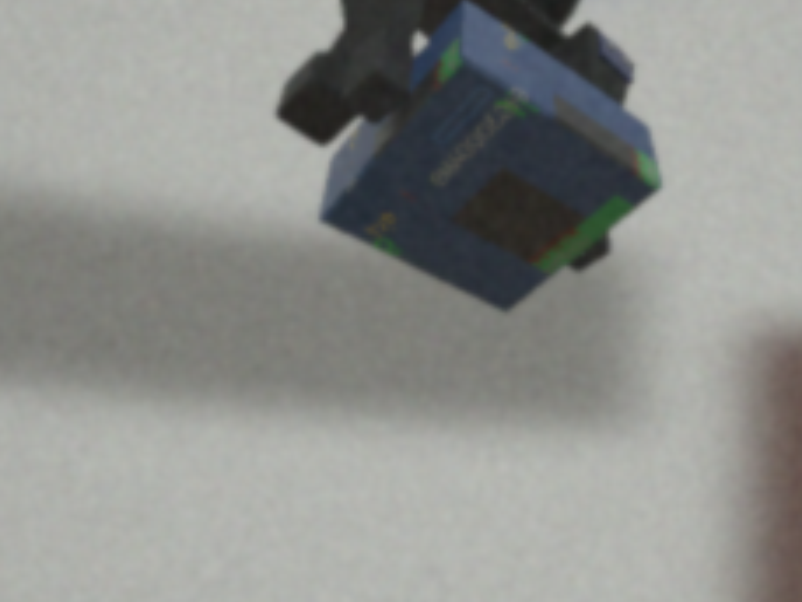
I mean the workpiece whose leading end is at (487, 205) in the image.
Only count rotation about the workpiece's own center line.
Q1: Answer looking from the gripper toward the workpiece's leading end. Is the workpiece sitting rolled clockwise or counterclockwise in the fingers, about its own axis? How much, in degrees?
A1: clockwise, 8 degrees
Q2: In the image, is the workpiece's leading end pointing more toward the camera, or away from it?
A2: toward
